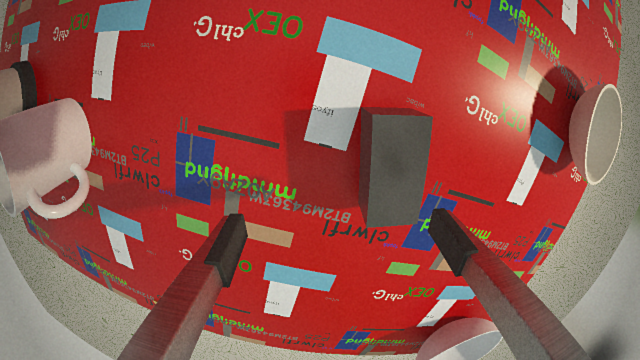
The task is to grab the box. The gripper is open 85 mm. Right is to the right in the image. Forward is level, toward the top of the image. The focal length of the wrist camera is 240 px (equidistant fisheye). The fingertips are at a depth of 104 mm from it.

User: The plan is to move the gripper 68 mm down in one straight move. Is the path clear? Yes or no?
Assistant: No
